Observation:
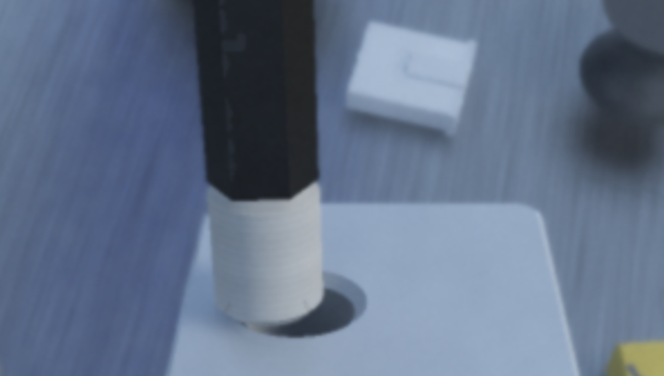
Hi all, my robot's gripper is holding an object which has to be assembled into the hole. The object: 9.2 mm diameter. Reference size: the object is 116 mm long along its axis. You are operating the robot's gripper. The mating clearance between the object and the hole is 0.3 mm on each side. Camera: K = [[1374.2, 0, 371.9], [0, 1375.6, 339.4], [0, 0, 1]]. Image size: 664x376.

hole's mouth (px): (298, 302)
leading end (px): (269, 305)
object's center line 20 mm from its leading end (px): (257, 81)
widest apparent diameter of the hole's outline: 113 px
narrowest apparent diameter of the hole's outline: 56 px
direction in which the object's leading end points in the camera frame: [0.01, 0.87, 0.50]
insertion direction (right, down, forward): [0.00, 0.85, 0.52]
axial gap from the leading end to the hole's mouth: 0 mm
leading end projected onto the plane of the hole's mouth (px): (269, 307)
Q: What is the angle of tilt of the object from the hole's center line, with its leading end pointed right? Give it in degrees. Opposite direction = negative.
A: 0
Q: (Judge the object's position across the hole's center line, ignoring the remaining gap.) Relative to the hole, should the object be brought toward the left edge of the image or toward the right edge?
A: It should be brought toward the right edge.
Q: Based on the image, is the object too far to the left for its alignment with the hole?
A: Yes
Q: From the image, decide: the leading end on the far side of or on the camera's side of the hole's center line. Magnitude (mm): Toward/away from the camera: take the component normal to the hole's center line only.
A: camera's side, 1 mm
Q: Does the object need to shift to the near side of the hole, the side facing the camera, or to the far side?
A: far
